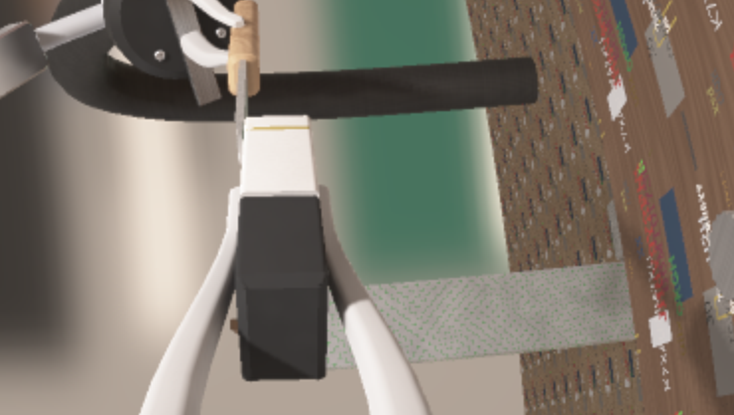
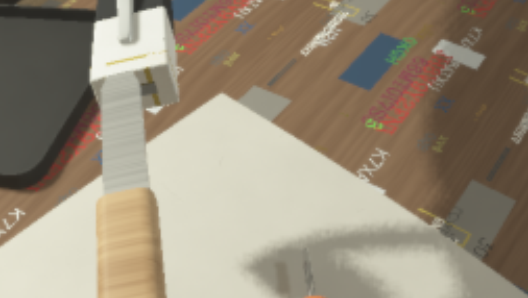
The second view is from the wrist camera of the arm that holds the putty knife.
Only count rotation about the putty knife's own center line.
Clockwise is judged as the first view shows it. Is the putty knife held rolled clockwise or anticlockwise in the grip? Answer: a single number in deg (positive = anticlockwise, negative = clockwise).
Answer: -12
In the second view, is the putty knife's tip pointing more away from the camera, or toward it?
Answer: Away
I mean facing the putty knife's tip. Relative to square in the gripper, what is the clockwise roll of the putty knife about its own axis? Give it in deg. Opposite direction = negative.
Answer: 12
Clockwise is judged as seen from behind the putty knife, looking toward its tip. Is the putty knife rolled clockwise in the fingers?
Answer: No
